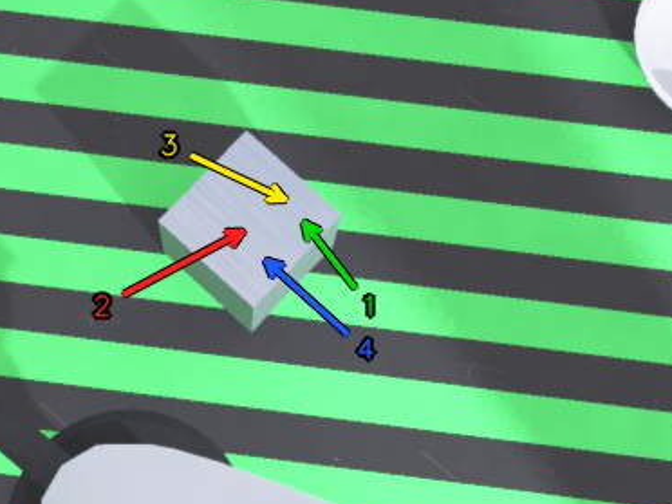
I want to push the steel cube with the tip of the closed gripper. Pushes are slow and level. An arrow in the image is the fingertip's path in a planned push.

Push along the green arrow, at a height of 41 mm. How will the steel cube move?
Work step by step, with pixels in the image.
The push goes from (354, 286) to (304, 223).
In the image, it goes mostly up.
The center of mass is at (249, 234). Projected to the push's height, it's at (249, 225).
The push's line passes right of the center of mass.
Pushing up, right of the center of mass, turns it counterclockwise.
Answer: It slides, and turns counterclockwise by about 15° (seen from above).
